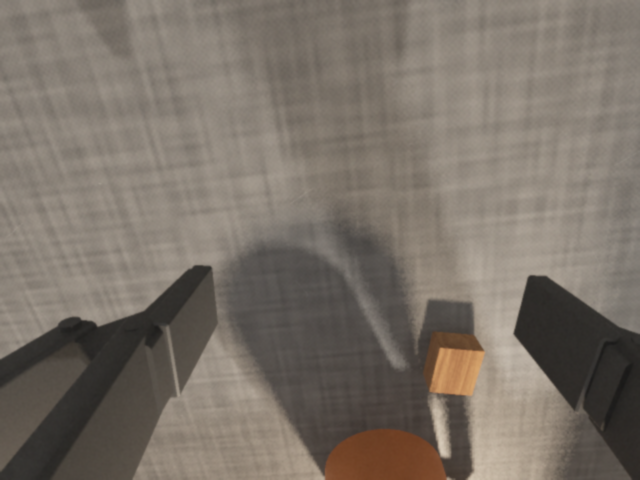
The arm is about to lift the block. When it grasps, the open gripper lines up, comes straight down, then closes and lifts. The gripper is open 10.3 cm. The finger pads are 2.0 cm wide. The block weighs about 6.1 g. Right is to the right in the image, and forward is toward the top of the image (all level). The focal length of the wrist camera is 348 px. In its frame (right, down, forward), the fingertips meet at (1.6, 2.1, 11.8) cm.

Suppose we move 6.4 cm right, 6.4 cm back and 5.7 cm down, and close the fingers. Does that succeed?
Yes

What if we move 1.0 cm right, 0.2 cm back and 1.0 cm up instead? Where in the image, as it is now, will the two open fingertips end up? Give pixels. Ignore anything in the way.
(237, 316) and (566, 327)

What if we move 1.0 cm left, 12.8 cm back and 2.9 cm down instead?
(239, 471) and (426, 479)
